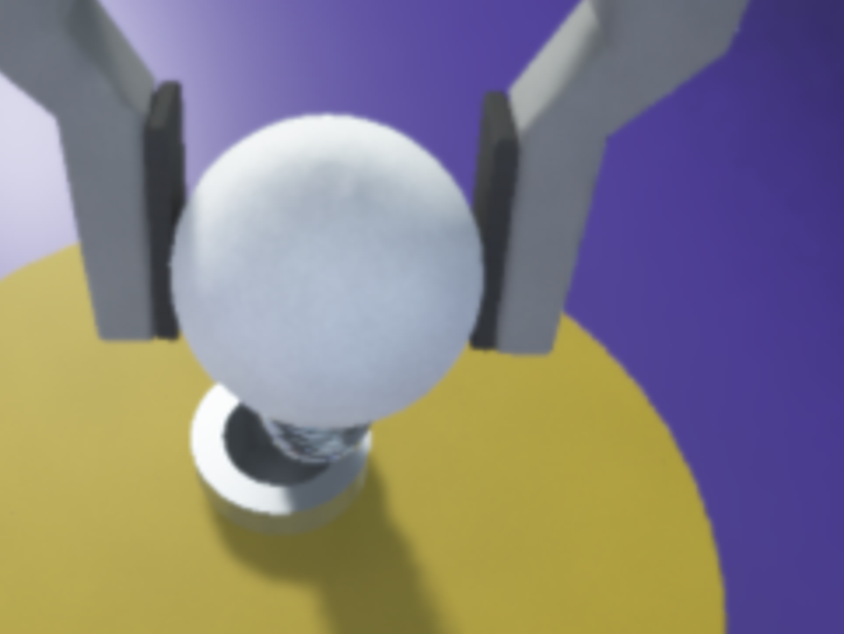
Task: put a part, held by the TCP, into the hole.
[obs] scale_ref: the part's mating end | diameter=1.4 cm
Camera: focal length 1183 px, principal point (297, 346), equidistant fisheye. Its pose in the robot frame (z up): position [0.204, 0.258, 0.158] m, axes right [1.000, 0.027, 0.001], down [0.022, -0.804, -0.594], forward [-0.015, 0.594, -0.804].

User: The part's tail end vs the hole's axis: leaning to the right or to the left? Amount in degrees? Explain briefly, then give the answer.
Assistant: Bottom at (317, 412)
30 mm back along its center line: (326, 282)
If it were straight, that would be at (321, 250)
The difference has a component of 4.5 px to the right
At about 9.94 px/mm, that's 4.5 / 9.94 = 0.5 mm
Its tail end leans asin(0.5 / 30) = 1° that way, so its bottom points to the left
So: Right, 1°
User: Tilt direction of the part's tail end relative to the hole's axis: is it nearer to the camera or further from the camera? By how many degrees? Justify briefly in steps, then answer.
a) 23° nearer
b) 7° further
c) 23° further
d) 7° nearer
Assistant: If it were straight, the part would be seen about 33° from end-on
It's seen about 26° from end-on
Its tail end leans 33 - 26 = 7° nearer to the camera, so its bottom points further from the camera
So: d
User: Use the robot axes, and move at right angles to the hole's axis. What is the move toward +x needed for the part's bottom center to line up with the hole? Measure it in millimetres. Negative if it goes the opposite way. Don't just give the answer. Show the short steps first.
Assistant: Move to the right ≈ -4.5 mm, along [1.00, 0.02, 0.00]
Move further from the camera ≈ -0.1 mm, along [-0.02, 1.00, 0.00]
x: -4.5 × 1.0 + -0.1 × -0.02 = -4.5 mm
So: -4.5
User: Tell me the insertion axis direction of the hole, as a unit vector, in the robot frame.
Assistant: [0.00, 0.00, -1.00]
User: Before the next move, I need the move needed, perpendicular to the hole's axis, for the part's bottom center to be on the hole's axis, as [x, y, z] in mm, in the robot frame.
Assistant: [-4.4, -0.2, 0.0]
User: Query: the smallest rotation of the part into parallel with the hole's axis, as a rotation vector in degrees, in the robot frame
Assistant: [-8, -1, 0]
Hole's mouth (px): (281, 434)
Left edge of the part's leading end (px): (262, 411)
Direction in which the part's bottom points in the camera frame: [-0.02, 0.48, 0.88]
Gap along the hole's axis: 5.0 mm
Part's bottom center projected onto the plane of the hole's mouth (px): (316, 434)
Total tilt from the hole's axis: 8°
